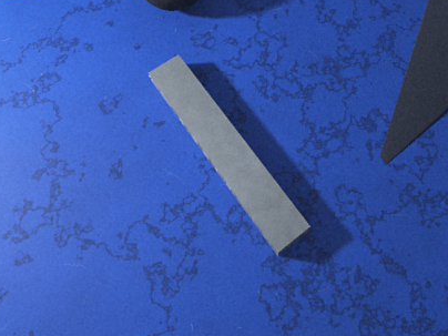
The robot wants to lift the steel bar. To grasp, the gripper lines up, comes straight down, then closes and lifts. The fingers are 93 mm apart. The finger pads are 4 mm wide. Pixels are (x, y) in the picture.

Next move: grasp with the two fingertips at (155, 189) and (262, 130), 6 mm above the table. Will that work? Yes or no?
Yes
